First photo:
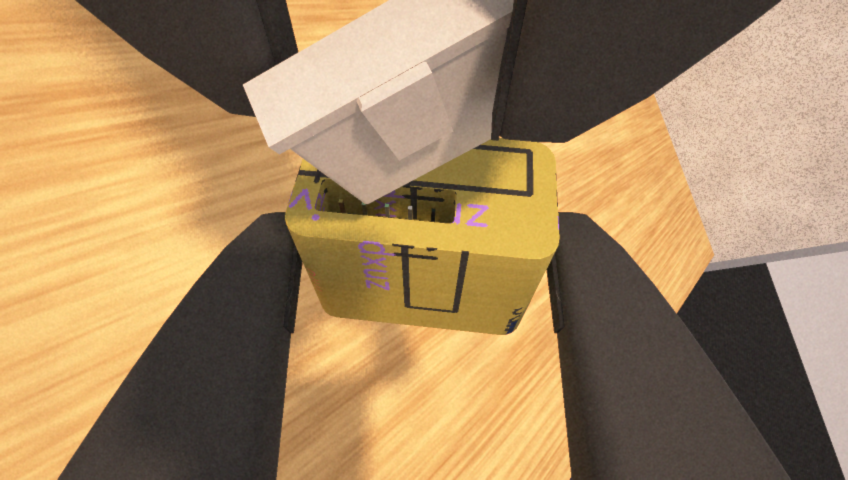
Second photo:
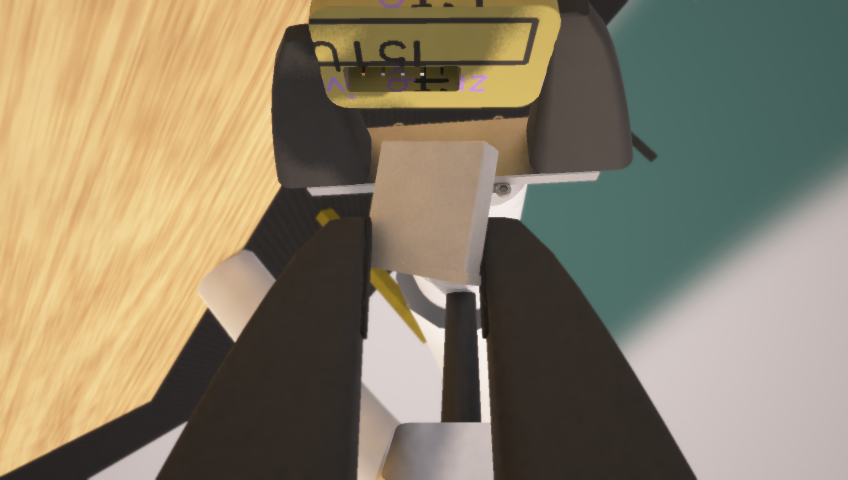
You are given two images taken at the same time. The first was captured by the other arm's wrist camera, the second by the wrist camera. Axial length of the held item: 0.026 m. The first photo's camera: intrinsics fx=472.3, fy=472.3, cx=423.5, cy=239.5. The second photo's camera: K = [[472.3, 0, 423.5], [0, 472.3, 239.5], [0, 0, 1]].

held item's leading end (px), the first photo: (428, 148)
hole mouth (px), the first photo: (386, 200)
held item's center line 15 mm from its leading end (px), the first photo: (403, 102)
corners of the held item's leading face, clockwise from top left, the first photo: (347, 167), (492, 89), (514, 127), (365, 206)
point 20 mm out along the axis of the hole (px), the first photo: (378, 115)
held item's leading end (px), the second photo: (438, 145)
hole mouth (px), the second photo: (402, 79)
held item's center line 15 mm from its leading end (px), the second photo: (426, 218)
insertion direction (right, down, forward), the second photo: [0.00, -0.90, 0.44]
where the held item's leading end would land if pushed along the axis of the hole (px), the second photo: (436, 84)
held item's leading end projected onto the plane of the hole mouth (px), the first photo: (426, 211)

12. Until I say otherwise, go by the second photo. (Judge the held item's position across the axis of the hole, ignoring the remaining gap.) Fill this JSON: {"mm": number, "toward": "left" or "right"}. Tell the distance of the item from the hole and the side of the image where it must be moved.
{"mm": 7, "toward": "left"}

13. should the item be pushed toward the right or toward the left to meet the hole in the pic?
toward the left

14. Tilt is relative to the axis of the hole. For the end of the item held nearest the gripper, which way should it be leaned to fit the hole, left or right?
right

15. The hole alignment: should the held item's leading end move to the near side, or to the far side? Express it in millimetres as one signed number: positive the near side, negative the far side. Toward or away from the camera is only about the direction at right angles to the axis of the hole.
2

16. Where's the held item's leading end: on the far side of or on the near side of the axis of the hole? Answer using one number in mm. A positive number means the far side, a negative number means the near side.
2

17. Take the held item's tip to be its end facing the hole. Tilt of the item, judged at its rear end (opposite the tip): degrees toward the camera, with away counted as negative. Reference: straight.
-23°

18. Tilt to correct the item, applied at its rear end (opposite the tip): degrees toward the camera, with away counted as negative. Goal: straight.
23°

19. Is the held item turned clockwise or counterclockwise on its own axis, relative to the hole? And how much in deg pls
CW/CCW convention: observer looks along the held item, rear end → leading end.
30 deg counterclockwise

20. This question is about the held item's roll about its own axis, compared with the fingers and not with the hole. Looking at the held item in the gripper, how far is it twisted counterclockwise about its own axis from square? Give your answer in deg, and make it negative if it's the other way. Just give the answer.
32
